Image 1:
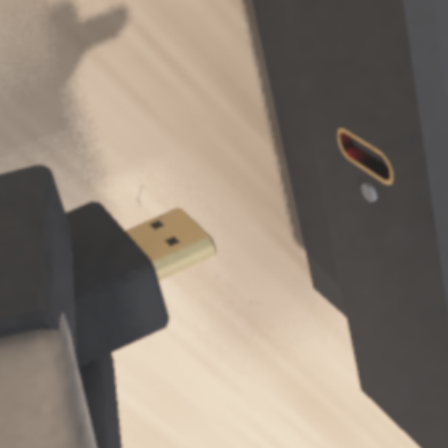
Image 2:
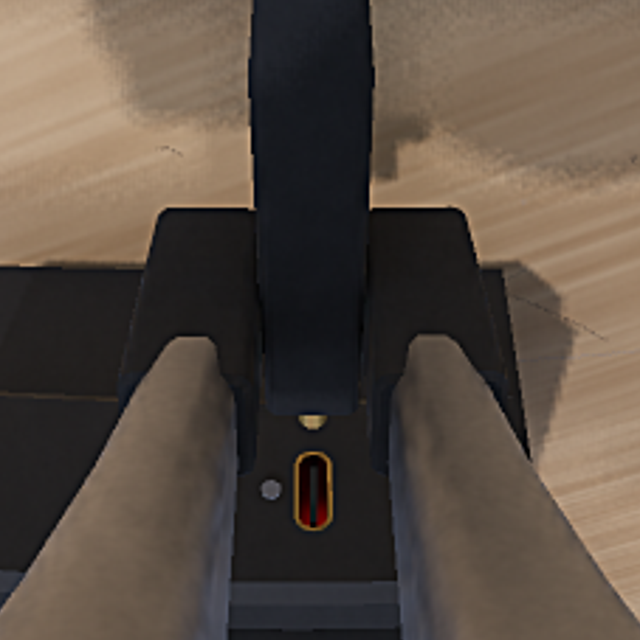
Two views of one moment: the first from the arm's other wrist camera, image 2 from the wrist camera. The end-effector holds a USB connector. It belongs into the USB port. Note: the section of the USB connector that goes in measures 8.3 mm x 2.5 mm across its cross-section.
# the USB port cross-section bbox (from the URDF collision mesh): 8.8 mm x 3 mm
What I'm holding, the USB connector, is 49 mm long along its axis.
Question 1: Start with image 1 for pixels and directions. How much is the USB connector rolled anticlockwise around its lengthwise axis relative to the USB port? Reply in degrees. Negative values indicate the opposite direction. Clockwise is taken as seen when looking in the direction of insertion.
0.0
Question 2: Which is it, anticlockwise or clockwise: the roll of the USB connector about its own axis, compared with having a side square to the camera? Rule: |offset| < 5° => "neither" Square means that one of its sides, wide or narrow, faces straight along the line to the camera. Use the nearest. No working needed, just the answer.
clockwise
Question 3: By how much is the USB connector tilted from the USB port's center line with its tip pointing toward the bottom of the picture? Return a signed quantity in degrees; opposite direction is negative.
0.0
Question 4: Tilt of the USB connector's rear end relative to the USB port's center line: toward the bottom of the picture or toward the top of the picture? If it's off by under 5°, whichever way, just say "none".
none
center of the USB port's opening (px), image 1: (364,155)
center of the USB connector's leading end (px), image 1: (197,230)
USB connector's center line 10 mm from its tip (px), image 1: (104,271)
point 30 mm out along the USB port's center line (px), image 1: (92,277)
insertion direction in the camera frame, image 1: [0.91, -0.38, 0.16]
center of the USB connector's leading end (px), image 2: (312,391)
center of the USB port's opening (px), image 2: (313,490)
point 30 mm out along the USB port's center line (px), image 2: (312,316)
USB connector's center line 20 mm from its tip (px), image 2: (311,247)
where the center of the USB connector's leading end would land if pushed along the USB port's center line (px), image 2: (313,490)
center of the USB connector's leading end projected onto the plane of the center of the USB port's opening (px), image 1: (364,155)
